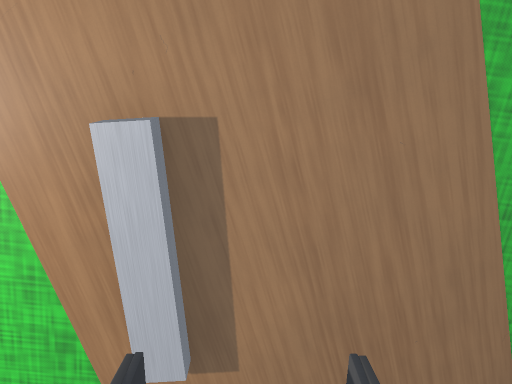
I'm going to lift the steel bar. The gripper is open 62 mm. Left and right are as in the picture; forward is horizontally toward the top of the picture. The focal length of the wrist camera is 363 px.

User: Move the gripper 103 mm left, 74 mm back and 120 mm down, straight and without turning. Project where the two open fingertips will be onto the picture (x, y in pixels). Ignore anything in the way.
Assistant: (52, 326) and (144, 327)

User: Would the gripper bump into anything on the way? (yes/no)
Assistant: yes

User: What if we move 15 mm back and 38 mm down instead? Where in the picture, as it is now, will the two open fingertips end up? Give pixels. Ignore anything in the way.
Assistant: (173, 328) and (321, 329)

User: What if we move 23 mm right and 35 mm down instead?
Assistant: (227, 302) and (382, 303)

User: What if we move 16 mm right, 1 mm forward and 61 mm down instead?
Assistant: (216, 267) and (349, 269)
